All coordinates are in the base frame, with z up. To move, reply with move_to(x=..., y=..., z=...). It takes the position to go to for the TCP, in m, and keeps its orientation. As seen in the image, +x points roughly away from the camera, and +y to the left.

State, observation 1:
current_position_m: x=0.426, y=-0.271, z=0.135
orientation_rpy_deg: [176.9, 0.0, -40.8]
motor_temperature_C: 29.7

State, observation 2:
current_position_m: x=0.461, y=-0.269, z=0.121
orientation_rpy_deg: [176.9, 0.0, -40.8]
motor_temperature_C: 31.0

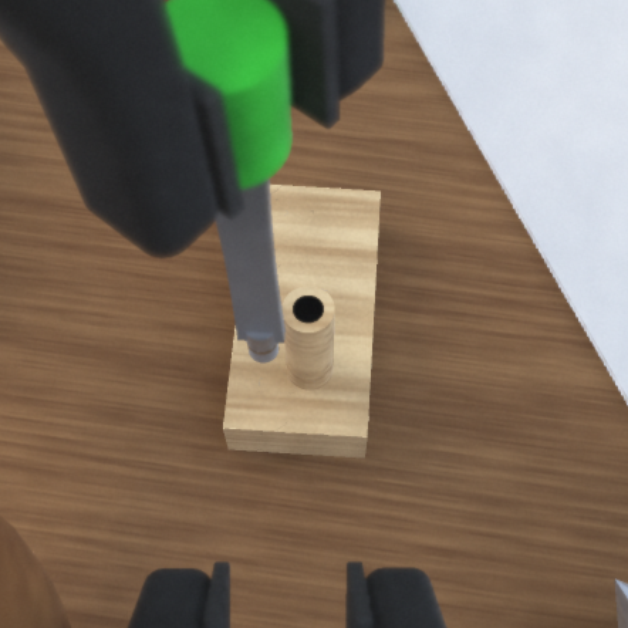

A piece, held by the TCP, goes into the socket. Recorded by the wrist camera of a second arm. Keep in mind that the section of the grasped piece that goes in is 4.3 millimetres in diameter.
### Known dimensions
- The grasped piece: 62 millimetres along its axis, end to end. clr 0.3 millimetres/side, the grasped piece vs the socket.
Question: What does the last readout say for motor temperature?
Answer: 31.0 C
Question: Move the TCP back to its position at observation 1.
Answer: move_to(x=0.426, y=-0.271, z=0.135)
